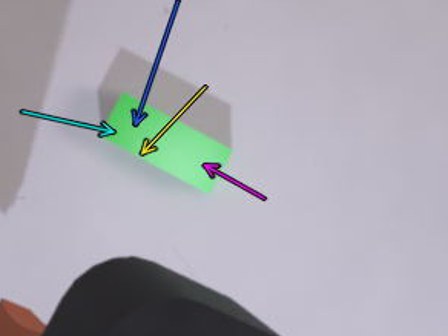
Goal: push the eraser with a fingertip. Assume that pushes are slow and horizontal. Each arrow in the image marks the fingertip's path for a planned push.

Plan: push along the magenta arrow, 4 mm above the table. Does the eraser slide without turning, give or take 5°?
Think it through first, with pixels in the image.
The push goes from (264, 198) to (204, 165).
In the image, it goes mostly left.
The center of mass is at (166, 143).
The push's line passes through the center of mass.
Pushing left, through the center of mass, slides it with almost no turn.
Answer: Yes
